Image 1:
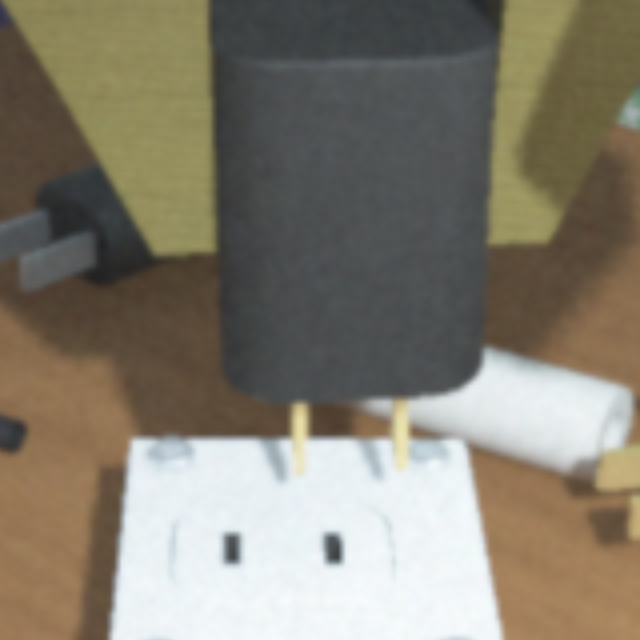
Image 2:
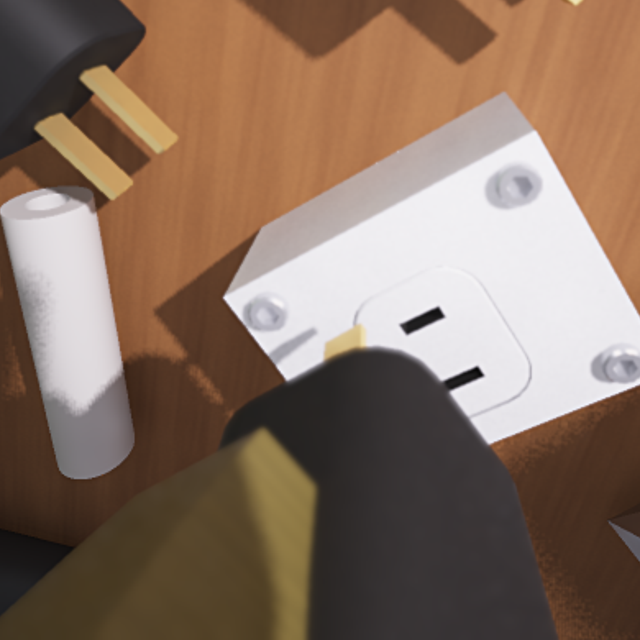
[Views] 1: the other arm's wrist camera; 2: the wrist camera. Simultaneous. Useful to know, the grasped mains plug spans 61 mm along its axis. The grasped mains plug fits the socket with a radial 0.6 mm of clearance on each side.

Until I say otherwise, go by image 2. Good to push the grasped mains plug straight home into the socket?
No. Swing the grasped mains plug's rear end 4 degrees to the left, pivoting on its leading end. Shift the grasped mains plug 11.0 mm to the right and 3.3 mm away from the viewer. Then push it straight in.

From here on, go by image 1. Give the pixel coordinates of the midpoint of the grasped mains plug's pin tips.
(349, 460)

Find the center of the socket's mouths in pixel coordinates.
(282, 548)

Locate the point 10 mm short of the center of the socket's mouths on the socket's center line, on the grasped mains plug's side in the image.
(284, 481)

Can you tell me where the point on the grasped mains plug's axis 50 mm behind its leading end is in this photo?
(350, 102)

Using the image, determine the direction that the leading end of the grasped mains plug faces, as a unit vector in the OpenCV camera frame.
[-0.02, 0.85, 0.52]

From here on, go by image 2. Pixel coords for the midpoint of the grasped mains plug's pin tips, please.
(370, 365)

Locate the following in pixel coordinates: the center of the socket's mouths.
(442, 350)

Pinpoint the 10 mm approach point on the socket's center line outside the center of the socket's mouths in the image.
(446, 396)

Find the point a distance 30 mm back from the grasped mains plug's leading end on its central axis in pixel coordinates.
(370, 578)

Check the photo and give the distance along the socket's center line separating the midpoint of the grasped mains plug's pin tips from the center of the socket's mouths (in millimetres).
8.1 mm

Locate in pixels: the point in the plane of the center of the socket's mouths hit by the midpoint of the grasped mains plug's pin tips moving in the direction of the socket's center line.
(373, 331)

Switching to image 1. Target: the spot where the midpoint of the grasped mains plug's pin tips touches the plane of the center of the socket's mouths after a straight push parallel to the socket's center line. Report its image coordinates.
(347, 513)

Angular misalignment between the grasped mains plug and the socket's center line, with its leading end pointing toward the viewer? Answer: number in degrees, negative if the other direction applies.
-3

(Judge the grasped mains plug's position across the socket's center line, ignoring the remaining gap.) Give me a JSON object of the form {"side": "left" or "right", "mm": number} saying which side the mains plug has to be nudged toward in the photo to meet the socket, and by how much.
{"side": "left", "mm": 8.1}

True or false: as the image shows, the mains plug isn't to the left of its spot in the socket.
True
